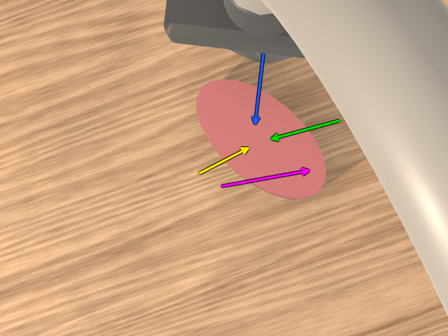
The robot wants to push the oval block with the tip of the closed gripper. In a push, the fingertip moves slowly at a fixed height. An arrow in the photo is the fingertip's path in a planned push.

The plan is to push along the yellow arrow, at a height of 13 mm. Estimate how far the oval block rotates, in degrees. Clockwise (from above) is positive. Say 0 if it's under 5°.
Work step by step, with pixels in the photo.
The push goes from [199, 173] to [247, 148].
In the photo, it goes mostly right.
The center of mass is at [261, 141].
The push's line passes through the center of mass.
Pushing right, through the center of mass, slides it with almost no turn.
Answer: 0
